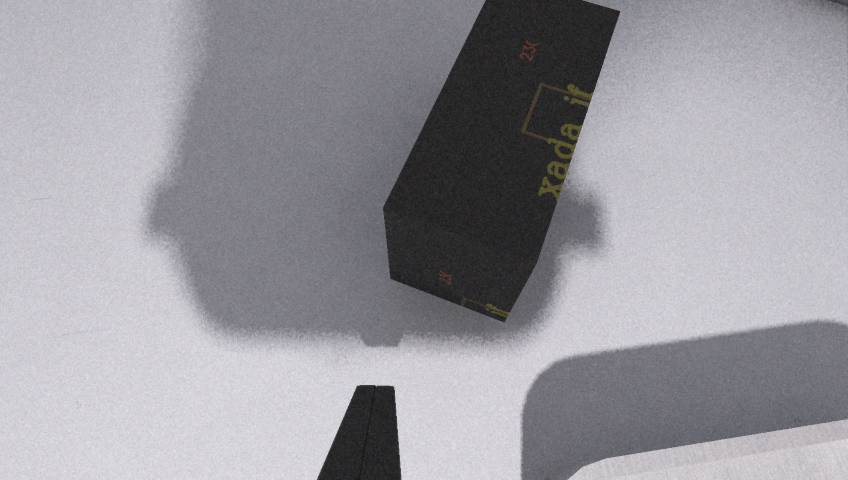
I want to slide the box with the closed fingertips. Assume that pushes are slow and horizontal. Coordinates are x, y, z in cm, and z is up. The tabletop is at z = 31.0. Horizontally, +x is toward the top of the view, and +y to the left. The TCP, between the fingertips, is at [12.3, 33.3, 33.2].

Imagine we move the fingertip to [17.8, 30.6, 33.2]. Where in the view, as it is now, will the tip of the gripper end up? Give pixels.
[469, 217]

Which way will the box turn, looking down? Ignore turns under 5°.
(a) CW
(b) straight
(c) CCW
b
